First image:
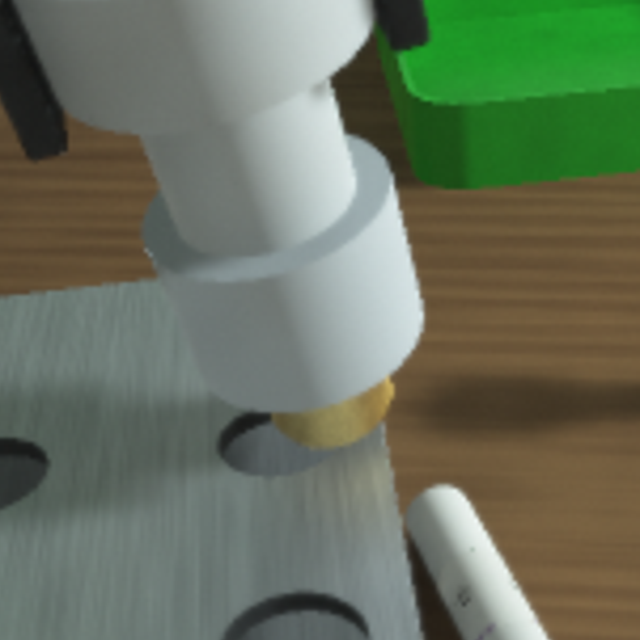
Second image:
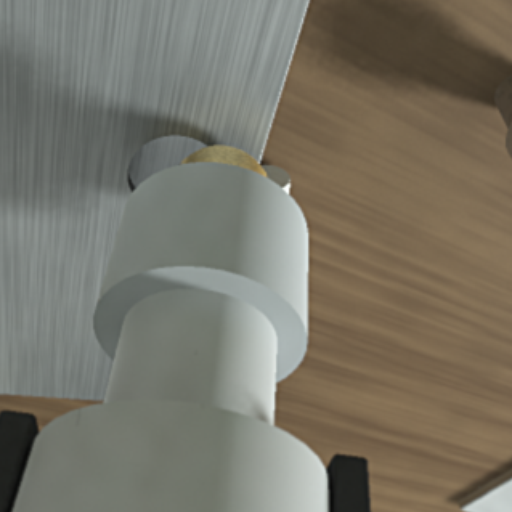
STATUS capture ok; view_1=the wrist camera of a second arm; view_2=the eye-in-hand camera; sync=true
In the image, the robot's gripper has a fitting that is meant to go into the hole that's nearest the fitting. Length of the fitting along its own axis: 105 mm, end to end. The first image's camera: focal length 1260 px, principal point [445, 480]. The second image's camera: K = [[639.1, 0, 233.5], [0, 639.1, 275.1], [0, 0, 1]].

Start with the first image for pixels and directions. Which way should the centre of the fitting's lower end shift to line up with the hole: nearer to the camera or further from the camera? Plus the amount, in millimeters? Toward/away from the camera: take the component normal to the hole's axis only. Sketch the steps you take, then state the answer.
The first image: tip at [334, 409], hole at [279, 438]
The second image: tip at [222, 180], hole at [175, 177]
Let g be the gap along the axis, d the offset away from the first image's camera, and s the offset to the right in the first image
s ≈ 12.2 mm
In the first image it looks 4.2 mm out along the axis: 0.81 g + 0.59 d - 0.02 s = 4.2
In the second image it looks 0.9 mm out along the axis: 0.56 g - 0.81 d + 0.14 s = 0.9
Solving: g = 3.2 mm, d = 3.2 mm
Final answer: 3.2 mm nearer

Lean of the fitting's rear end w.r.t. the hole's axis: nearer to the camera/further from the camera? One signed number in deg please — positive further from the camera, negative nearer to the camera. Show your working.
If it were straight, the fitting would be seen about 55° from end-on
It's seen about 48° from end-on
Its rear end leans 55 - 48 = 7° nearer to the camera, so its tip points further from the camera
Final answer: -7

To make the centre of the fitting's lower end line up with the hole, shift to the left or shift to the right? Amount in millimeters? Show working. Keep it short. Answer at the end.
Tip at [334, 409], hole at [279, 438]
Gap along the axis ≈ 3.1 mm
Pushed straight in, it lands at [336, 421]
Its miss has a component of 58.5 px to the right
Scale that way ≈ 4.8 px/mm
Offset = 58.5 / 4.8 = 12.2 mm
Final answer: 12.2 mm left

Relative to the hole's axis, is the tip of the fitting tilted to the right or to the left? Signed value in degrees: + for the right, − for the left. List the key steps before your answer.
Tip at [334, 409]
50 mm back along its center line: [270, 213]
If it were straight, that would be at [305, 190]
The difference has a component of 39.1 px to the left
At about 5.5 px/mm, that's 39.1 / 5.5 = 7.1 mm
Its rear end leans asin(7.1 / 50) = 8° that way, so its tip points to the right
Final answer: +8
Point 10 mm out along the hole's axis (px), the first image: [272, 399]
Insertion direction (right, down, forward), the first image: [0.05, 0.78, 0.62]
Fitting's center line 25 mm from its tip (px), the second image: [212, 246]
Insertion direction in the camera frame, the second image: [-0.09, -0.68, 0.73]
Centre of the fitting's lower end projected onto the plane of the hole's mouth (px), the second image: [221, 173]

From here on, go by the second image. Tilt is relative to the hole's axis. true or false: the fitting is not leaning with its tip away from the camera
true

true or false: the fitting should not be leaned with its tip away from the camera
false
